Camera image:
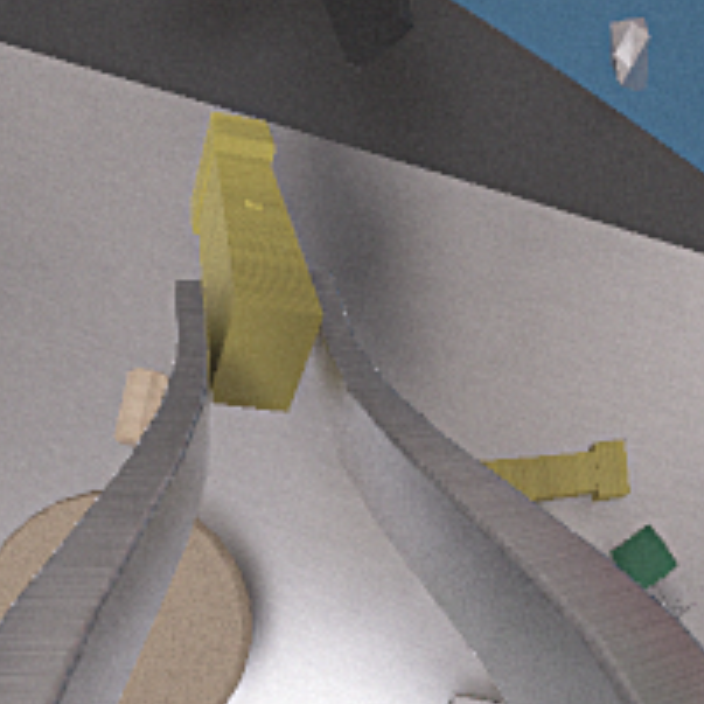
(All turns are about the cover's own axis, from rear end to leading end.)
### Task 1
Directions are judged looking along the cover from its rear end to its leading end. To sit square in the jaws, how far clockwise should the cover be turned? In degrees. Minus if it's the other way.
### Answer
-14

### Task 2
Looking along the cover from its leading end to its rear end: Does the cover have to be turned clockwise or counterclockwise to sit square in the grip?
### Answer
Clockwise

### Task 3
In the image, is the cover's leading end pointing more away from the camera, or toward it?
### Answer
Away
